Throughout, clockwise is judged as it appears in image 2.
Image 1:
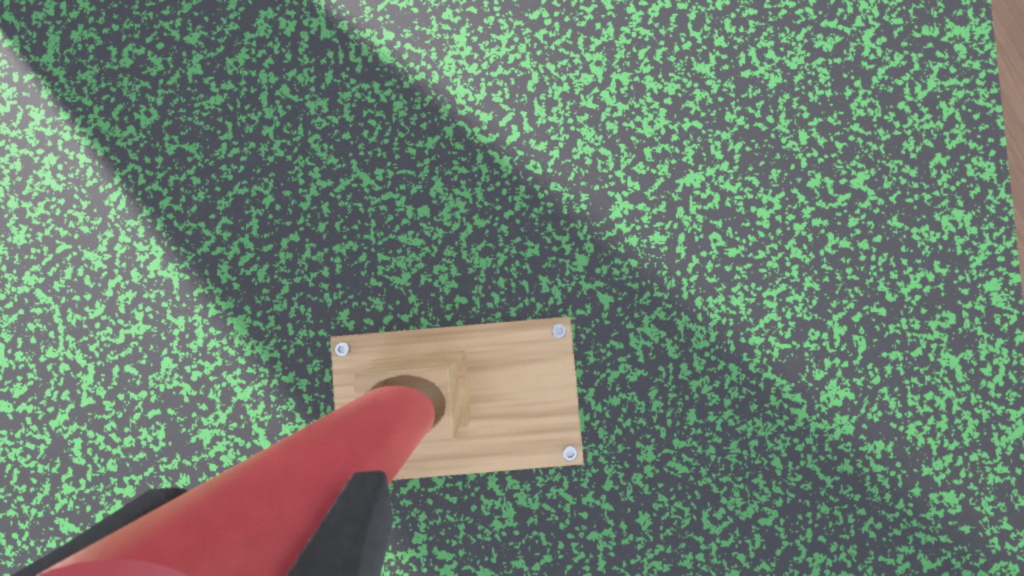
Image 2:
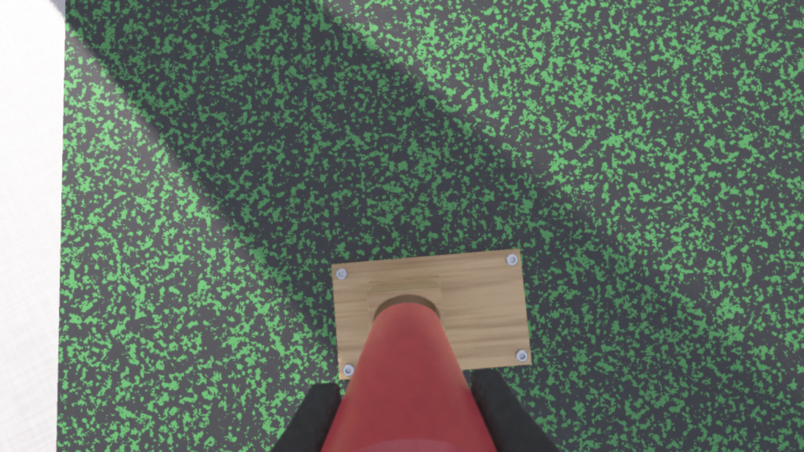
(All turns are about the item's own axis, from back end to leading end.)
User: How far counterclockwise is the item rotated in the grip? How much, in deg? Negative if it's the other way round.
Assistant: 0
